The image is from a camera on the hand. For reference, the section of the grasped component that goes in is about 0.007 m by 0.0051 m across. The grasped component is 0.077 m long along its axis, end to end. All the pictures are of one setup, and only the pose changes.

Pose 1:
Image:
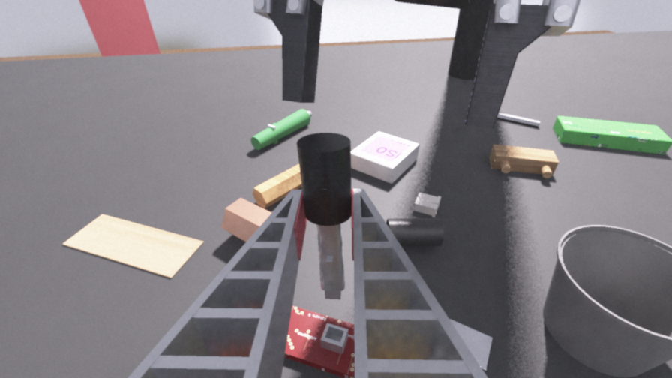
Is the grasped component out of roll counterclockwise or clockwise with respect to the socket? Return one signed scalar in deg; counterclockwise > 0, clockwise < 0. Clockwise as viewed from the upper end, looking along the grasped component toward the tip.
14
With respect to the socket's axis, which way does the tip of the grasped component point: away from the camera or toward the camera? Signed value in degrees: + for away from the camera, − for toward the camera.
-2
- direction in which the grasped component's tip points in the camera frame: [0.04, 0.82, 0.57]
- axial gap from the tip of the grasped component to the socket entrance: 26.9 mm

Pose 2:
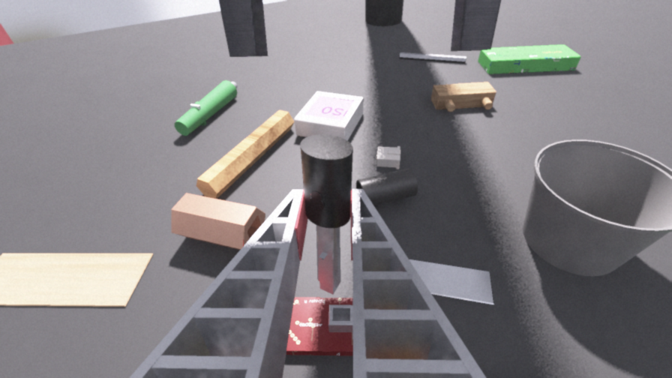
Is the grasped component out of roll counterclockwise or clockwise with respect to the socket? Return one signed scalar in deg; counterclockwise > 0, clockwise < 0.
-26
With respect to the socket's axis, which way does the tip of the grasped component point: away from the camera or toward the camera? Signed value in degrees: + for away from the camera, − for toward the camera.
-3
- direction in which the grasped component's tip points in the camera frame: [0.00, 0.77, 0.63]
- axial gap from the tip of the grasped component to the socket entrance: 4.3 mm

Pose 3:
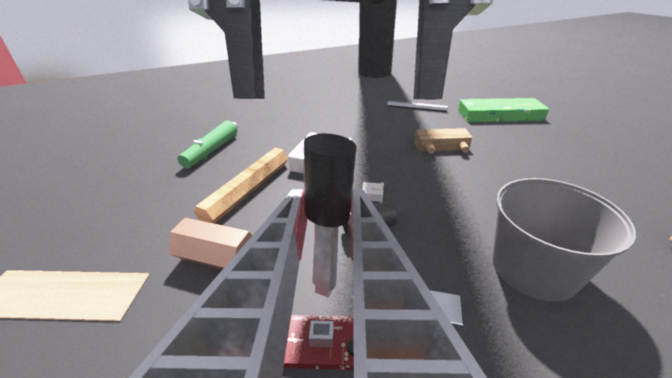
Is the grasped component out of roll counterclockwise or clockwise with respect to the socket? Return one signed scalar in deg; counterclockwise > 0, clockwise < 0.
-20
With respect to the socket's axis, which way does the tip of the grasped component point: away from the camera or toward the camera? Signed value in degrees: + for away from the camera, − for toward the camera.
2
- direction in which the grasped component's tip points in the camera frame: [-0.05, 0.80, 0.60]
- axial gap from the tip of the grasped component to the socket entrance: 22.9 mm

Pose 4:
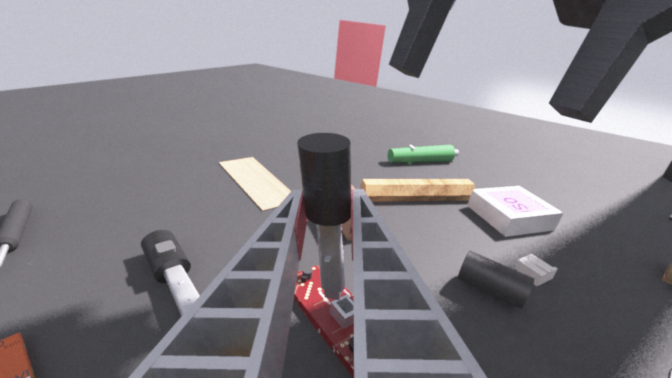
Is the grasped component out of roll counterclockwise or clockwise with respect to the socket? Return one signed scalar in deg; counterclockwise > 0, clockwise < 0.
39
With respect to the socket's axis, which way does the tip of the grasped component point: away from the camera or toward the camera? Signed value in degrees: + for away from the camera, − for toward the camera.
8
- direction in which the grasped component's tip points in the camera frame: [0.04, 0.82, 0.57]
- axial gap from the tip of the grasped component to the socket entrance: 8.0 mm

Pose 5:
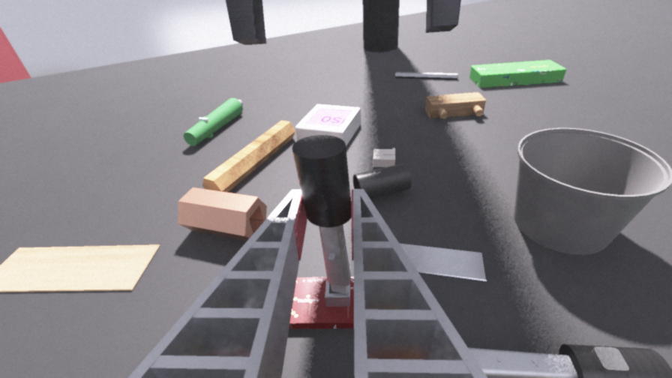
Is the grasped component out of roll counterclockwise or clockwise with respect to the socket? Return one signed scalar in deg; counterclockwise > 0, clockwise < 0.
-12
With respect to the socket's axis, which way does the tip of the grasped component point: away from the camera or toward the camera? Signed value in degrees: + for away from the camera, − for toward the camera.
2
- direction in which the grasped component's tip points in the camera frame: [0.10, 0.78, 0.62]
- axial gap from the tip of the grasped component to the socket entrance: 0.8 mm

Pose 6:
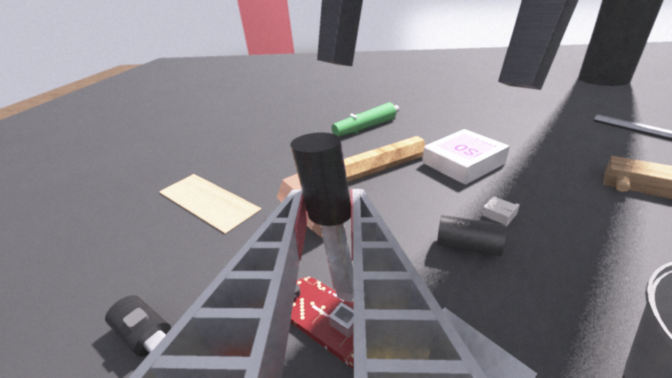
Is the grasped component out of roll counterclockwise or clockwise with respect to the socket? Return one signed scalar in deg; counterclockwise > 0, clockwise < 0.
11
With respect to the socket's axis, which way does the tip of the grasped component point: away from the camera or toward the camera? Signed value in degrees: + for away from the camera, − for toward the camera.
-1
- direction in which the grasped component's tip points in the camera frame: [0.15, 0.83, 0.54]
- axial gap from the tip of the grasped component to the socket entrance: 10.9 mm

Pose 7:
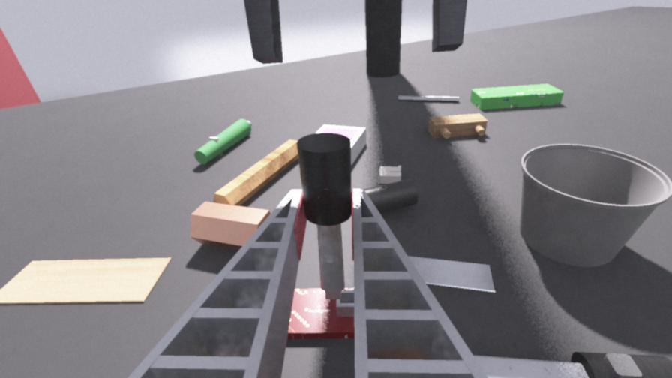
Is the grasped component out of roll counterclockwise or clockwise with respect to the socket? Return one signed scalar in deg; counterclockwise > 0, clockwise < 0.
0
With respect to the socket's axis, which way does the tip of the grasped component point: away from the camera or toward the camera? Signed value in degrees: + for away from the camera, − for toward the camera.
2
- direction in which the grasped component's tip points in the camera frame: [0.04, 0.82, 0.57]
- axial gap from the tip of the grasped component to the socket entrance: 6.6 mm

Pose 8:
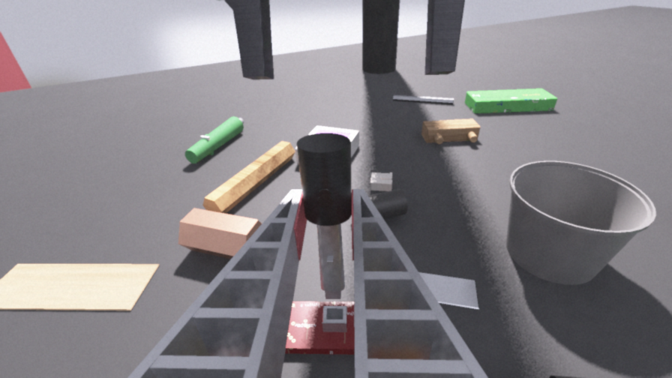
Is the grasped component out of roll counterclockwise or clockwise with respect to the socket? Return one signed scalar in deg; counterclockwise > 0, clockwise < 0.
0
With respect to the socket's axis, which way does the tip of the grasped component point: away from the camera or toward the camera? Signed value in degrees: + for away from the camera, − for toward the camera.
0
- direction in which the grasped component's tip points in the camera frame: [0.04, 0.82, 0.57]
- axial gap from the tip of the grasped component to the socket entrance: 14.3 mm
